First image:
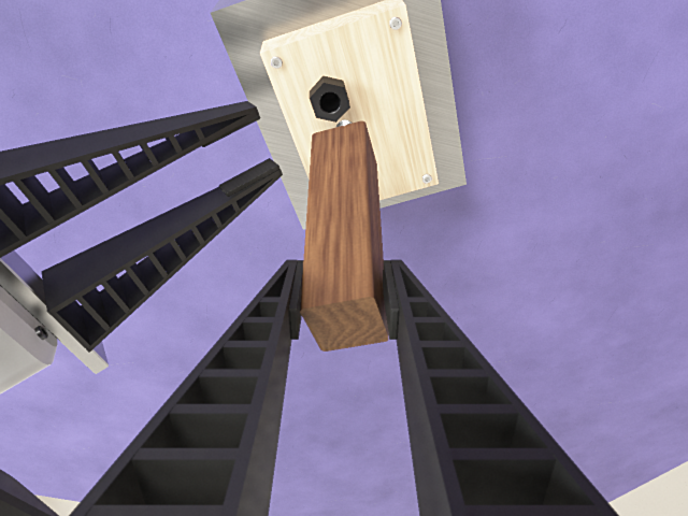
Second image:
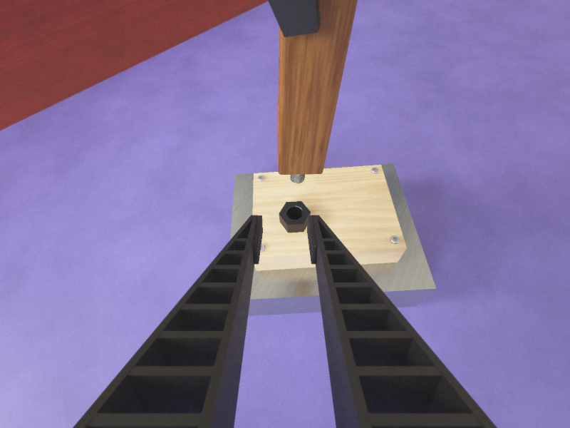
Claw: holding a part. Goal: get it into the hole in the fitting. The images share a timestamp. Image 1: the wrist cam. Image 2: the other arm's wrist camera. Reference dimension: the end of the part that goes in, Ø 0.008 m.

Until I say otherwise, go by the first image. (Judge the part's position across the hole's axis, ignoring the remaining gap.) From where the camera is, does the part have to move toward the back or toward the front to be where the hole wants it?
front
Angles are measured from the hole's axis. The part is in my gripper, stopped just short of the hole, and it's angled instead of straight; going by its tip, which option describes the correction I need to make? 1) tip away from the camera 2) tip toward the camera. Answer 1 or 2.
1
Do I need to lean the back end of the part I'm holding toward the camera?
Yes.
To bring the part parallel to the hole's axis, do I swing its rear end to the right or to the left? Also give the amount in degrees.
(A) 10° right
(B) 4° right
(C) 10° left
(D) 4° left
B
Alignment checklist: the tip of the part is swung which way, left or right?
right
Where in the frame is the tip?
(345, 128)
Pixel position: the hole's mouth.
(330, 103)
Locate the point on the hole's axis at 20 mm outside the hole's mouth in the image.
(331, 121)
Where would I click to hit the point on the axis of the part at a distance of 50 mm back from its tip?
(345, 204)
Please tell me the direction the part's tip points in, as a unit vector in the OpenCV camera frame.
[0.00, -0.70, 0.72]
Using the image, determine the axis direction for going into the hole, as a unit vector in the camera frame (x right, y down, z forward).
[-0.06, -0.63, 0.78]
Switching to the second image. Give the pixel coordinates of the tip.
(297, 177)
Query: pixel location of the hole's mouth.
(294, 212)
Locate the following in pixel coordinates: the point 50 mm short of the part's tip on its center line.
(305, 98)
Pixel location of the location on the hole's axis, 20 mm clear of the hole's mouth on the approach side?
(293, 191)
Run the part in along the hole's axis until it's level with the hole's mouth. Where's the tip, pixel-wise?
(298, 205)
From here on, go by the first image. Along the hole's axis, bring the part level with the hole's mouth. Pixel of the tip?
(341, 104)
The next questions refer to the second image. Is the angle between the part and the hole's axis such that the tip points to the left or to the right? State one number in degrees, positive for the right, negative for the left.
-4
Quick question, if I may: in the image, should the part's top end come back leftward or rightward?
It should come back 4° leftward.
